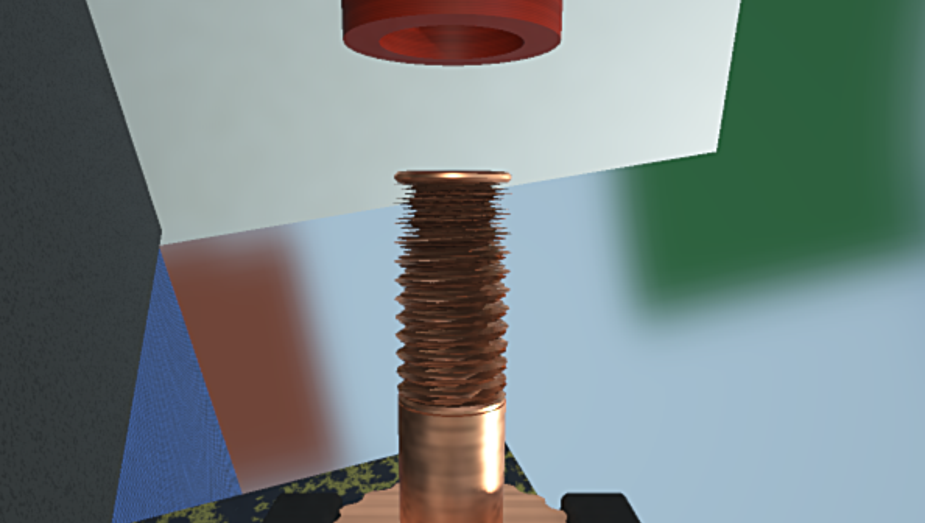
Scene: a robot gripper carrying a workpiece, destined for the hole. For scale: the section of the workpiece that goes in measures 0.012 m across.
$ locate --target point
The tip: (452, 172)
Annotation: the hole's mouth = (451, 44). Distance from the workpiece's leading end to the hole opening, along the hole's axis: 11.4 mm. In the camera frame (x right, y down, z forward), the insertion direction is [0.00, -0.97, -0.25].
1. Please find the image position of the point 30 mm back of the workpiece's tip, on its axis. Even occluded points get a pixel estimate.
(451, 456)
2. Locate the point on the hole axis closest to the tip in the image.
(451, 172)
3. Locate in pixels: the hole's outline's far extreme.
(452, 59)
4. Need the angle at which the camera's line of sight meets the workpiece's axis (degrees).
87.9°
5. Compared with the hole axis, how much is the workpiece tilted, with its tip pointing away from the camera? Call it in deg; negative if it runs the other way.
-0.2
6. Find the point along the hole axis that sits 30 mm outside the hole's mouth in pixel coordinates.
(451, 357)
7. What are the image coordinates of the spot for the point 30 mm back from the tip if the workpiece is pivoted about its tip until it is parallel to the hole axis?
(452, 457)
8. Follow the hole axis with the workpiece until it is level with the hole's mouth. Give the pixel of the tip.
(453, 45)
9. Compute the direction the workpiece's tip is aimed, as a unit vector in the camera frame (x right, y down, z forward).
[0.00, -0.97, -0.25]
